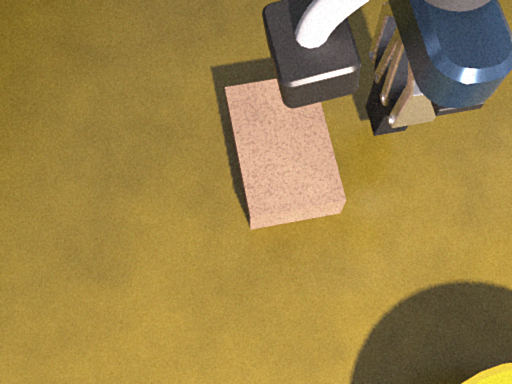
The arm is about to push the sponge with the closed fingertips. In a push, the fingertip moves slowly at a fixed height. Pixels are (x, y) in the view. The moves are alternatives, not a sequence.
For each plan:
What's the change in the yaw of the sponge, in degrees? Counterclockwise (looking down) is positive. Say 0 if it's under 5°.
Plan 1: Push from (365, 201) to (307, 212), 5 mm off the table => -25
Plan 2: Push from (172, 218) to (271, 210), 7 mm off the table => 21
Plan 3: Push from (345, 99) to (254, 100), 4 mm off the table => 42
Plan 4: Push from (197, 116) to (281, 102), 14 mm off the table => -38
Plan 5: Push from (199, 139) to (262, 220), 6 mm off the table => 16
